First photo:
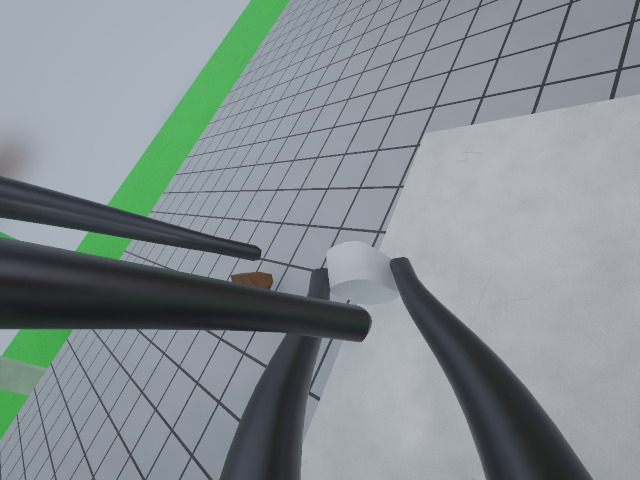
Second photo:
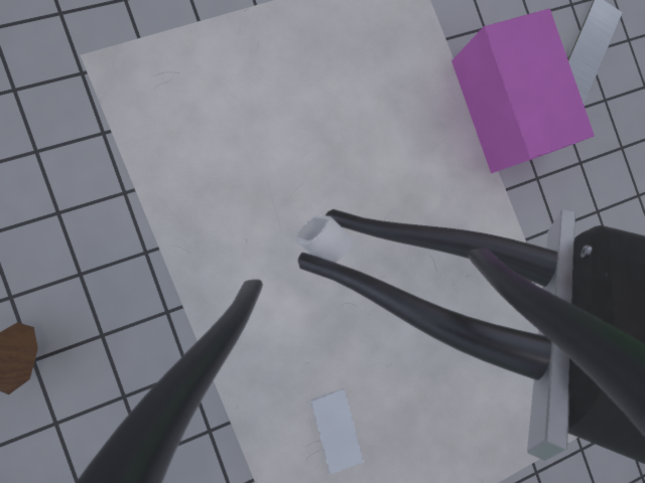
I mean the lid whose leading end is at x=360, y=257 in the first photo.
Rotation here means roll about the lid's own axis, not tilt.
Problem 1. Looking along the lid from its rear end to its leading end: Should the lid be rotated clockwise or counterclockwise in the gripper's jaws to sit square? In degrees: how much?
29° clockwise

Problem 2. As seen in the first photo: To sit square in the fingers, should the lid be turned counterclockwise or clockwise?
clockwise

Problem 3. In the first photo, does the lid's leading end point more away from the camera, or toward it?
away
